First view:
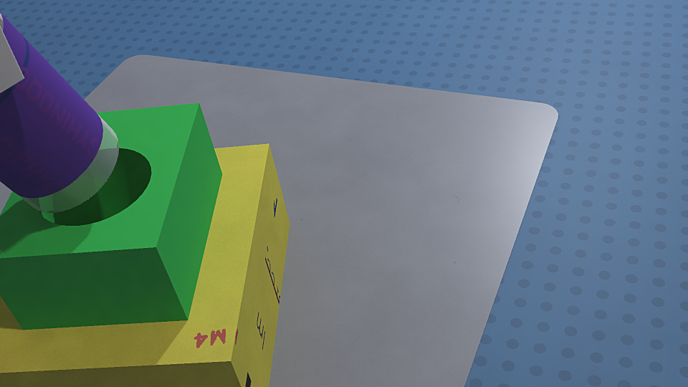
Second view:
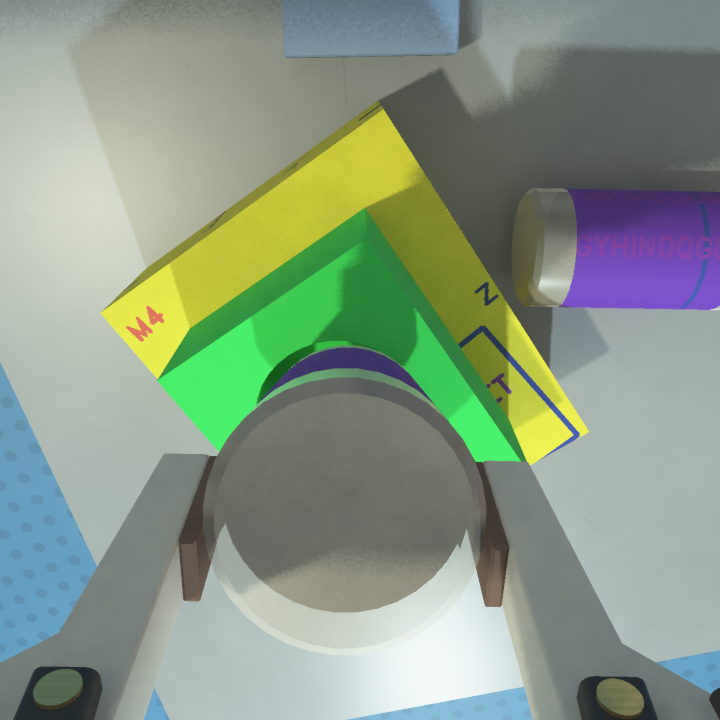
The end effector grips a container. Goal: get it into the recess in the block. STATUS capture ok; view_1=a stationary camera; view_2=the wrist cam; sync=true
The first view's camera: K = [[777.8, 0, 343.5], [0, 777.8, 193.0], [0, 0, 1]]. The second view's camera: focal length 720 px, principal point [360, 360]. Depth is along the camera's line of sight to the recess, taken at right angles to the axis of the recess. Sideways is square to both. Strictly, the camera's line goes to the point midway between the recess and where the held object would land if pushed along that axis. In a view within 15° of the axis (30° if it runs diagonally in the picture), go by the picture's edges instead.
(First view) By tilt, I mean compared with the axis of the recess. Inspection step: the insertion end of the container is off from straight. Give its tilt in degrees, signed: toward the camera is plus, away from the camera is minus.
-7°
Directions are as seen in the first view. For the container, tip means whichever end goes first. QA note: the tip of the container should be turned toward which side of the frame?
Left
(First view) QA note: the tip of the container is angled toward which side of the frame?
Right
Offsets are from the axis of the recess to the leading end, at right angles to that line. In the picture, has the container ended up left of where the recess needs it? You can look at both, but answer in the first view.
Yes
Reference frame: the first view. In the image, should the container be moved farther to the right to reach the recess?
Yes
